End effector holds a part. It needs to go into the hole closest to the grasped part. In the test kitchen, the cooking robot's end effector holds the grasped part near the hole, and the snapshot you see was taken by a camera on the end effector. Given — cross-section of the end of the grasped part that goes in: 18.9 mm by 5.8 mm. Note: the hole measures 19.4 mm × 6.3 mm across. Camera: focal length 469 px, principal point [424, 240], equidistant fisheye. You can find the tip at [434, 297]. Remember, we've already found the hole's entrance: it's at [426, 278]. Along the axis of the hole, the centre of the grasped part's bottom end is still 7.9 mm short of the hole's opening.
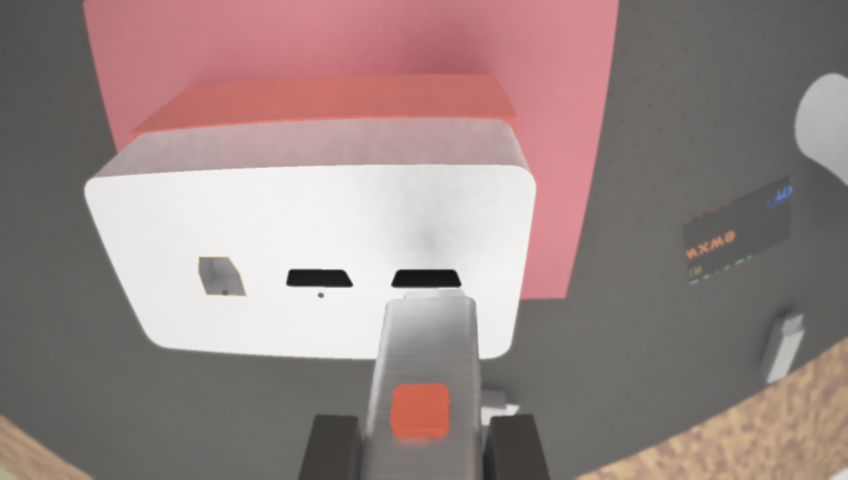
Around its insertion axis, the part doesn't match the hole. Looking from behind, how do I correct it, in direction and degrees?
Clockwise by 6°
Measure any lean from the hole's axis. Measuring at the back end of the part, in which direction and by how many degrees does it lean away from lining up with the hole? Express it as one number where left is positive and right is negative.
+3°
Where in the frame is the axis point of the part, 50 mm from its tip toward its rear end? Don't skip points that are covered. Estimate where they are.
[425, 471]
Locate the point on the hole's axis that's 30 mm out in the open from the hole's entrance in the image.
[427, 362]
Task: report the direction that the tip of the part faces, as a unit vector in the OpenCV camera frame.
[0.05, -0.58, 0.81]
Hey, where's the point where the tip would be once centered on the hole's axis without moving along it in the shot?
[426, 298]
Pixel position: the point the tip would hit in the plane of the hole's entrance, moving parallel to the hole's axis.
[434, 278]
